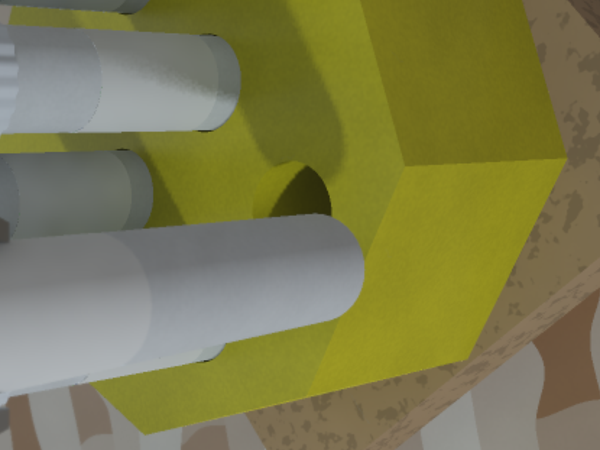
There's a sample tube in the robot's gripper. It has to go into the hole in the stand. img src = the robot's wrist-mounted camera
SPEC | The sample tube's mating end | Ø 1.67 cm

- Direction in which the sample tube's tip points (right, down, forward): [0.67, -0.11, 0.74]
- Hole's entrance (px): x=290, y=212
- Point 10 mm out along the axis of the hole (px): x=250, y=215
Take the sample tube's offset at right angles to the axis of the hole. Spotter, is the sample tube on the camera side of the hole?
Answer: Yes
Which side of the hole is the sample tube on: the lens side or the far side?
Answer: the lens side
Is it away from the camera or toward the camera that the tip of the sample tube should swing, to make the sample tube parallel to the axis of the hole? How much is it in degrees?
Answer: Toward, 9°
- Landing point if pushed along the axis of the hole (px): x=365, y=261
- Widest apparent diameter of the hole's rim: 103 px
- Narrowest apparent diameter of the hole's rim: 79 px
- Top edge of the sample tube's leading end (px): x=314, y=219
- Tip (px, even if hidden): x=318, y=267
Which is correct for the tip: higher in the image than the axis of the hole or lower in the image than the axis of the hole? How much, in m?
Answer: Lower, 0.0093 m
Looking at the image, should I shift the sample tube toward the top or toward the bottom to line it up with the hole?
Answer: Shift it toward the top of the image.
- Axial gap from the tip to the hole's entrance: 0.0116 m
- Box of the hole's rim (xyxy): [252, 161, 331, 263]
